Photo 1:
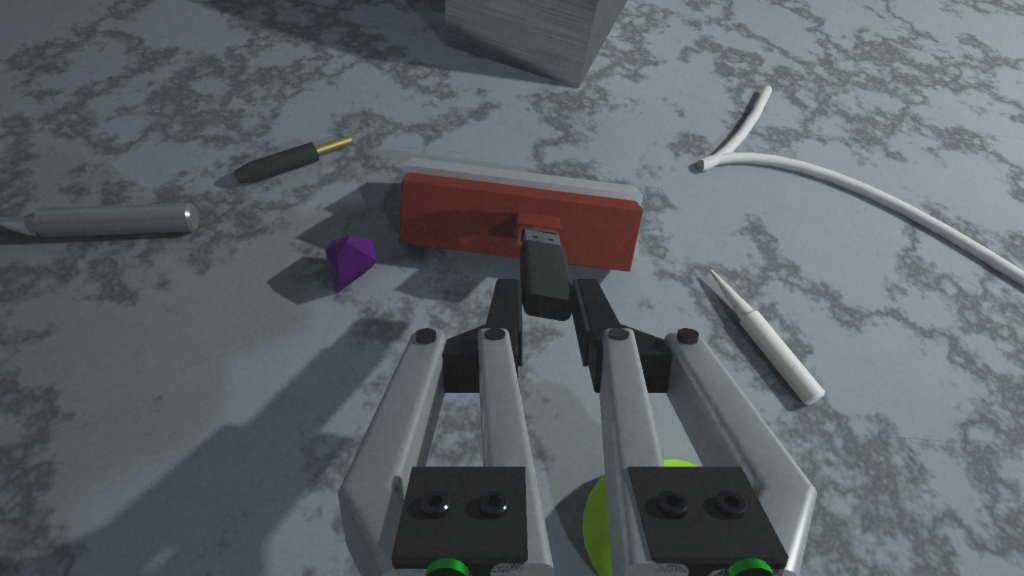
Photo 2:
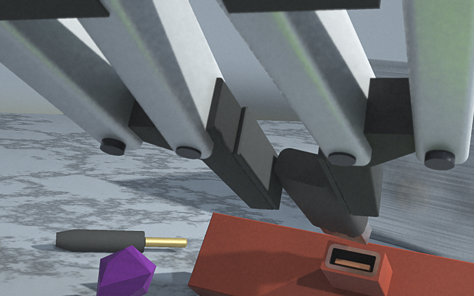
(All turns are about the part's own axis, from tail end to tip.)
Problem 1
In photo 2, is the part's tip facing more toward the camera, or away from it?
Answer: Away
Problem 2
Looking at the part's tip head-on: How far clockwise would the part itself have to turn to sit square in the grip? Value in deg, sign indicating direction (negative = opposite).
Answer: 11
